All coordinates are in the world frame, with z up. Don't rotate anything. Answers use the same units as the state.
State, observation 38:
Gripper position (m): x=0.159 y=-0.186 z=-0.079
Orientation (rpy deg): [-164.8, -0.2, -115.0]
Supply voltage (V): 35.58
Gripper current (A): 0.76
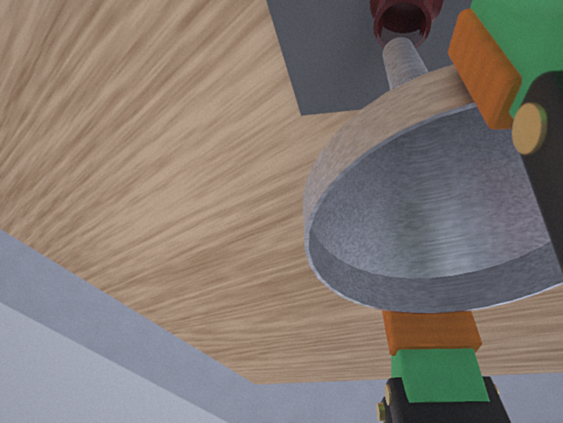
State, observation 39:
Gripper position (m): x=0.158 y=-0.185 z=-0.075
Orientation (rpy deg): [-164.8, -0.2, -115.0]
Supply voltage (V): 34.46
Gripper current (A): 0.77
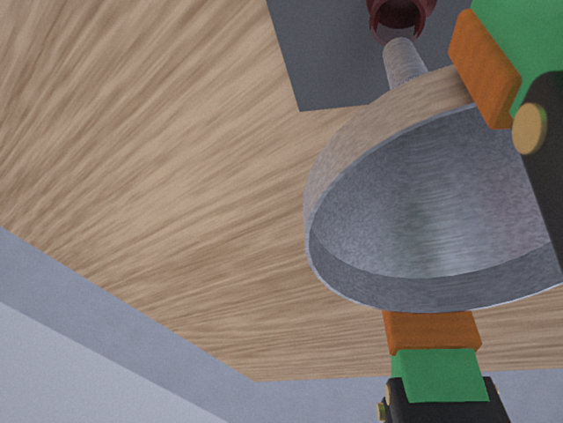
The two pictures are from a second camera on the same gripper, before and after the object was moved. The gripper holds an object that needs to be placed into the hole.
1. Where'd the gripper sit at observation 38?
x=0.159 y=-0.186 z=-0.079

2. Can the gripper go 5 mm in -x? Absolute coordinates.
x=0.153 y=-0.185 z=-0.075
